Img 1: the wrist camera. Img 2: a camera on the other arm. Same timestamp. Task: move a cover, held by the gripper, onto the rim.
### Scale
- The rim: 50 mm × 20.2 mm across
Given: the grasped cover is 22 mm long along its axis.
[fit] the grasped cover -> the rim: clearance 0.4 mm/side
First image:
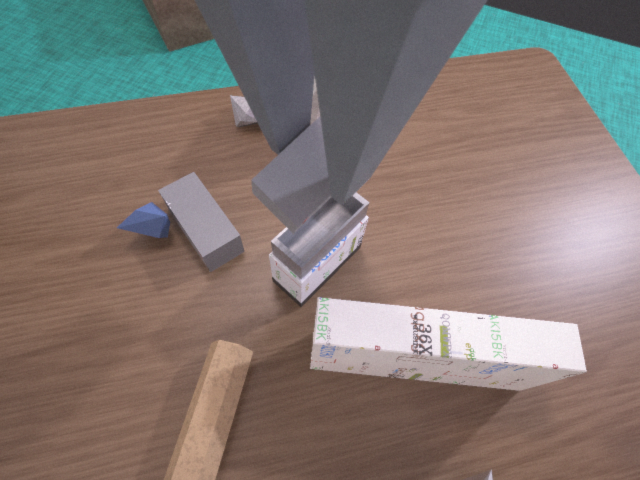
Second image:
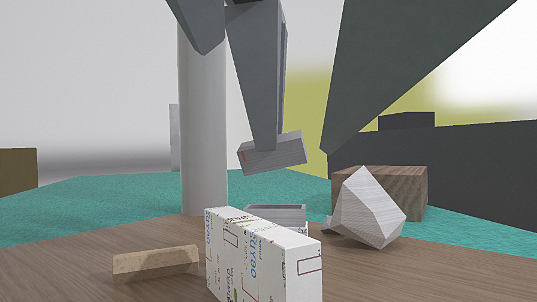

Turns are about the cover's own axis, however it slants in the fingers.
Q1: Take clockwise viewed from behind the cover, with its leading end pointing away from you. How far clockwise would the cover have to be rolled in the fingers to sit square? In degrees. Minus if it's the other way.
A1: -2
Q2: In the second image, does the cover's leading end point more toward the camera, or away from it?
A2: Away
